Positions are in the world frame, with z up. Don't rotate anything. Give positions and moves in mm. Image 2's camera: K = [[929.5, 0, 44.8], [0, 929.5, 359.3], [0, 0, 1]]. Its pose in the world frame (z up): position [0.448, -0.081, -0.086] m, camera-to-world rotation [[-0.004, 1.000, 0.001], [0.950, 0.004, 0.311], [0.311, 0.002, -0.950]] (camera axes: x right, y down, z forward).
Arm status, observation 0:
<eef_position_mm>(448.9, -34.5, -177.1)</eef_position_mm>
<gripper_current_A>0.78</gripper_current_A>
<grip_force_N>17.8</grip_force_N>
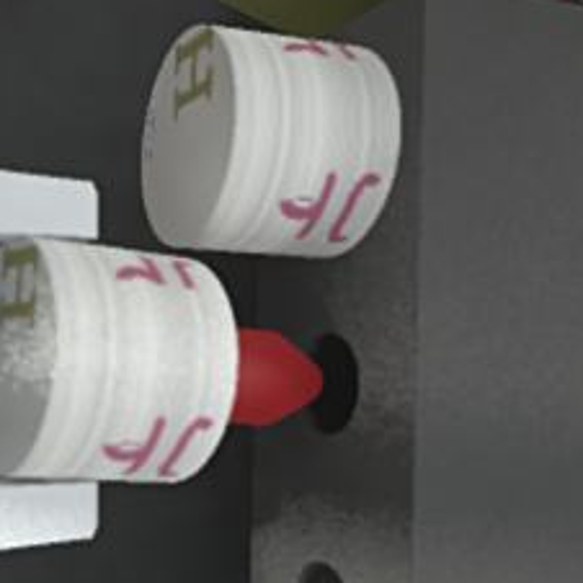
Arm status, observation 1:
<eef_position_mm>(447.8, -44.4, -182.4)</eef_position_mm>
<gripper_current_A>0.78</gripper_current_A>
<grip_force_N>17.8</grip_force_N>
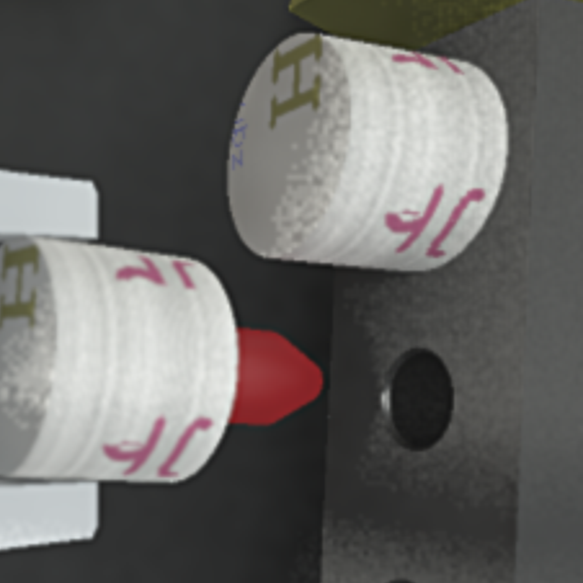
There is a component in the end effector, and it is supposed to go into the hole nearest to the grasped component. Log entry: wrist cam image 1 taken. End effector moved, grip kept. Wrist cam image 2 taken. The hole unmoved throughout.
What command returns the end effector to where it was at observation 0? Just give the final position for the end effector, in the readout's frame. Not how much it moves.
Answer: (448.9, -34.5, -177.1)
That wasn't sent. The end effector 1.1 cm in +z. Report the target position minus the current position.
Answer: (0.0, 0.0, 11.0)
